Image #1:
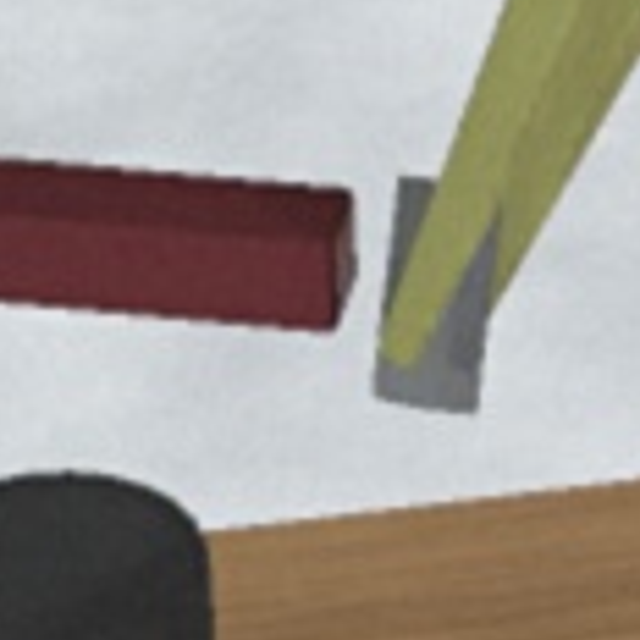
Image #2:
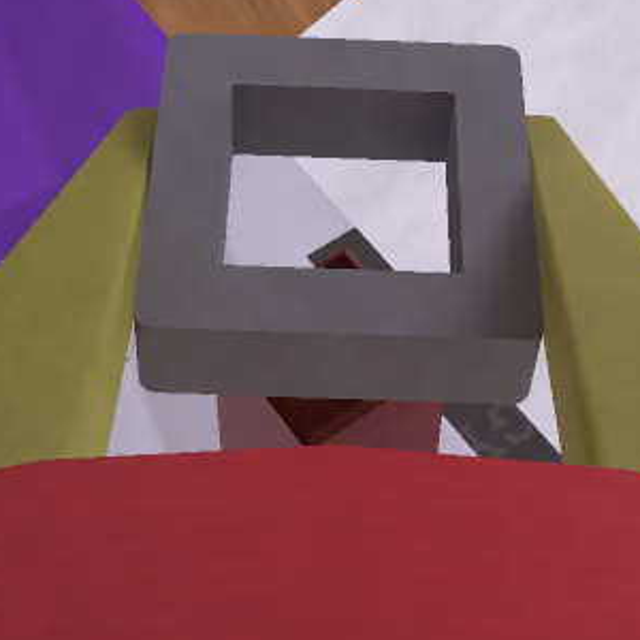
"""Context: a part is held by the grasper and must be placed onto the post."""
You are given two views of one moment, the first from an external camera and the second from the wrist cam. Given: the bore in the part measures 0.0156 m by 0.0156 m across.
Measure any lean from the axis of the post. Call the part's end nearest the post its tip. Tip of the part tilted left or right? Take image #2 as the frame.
Left
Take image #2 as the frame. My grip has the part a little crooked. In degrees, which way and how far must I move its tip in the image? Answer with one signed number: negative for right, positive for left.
-2°
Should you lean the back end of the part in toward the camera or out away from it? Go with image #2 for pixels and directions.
toward
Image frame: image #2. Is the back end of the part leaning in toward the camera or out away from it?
away
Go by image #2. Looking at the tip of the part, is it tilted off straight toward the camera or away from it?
Toward
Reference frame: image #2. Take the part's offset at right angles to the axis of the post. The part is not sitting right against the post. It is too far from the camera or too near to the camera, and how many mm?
Too far from the camera, by 3 mm.
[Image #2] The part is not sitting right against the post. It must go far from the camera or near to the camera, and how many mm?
Near to the camera, by 3 mm.
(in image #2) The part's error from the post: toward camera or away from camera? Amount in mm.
Away from camera, 3 mm.
